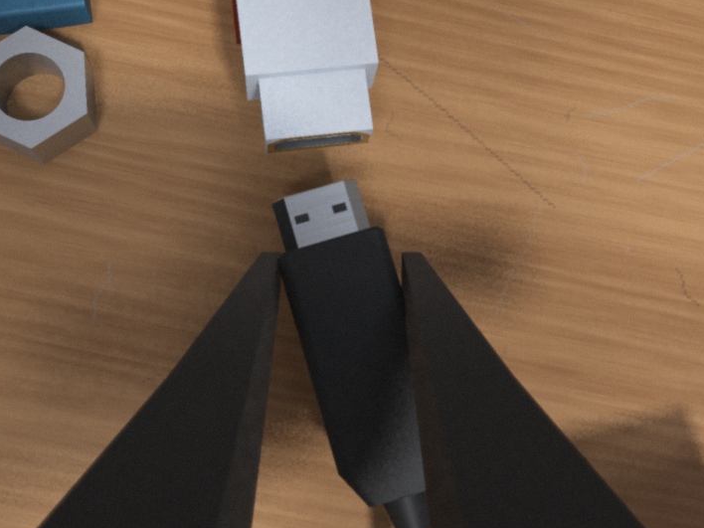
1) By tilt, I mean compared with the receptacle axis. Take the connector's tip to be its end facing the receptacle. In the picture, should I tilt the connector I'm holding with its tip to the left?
No

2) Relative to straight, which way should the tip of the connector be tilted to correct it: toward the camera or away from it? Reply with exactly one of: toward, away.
away

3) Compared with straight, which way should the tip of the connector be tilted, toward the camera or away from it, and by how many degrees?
Away from the camera, 2°

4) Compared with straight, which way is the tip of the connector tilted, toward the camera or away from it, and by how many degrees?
Toward the camera, 2°

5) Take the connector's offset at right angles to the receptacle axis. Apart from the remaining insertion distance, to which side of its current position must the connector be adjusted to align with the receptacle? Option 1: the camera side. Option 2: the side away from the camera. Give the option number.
1

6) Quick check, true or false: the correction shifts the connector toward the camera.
True

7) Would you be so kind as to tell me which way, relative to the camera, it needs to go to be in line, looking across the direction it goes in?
Toward the camera

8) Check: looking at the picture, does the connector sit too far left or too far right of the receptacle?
Too far left
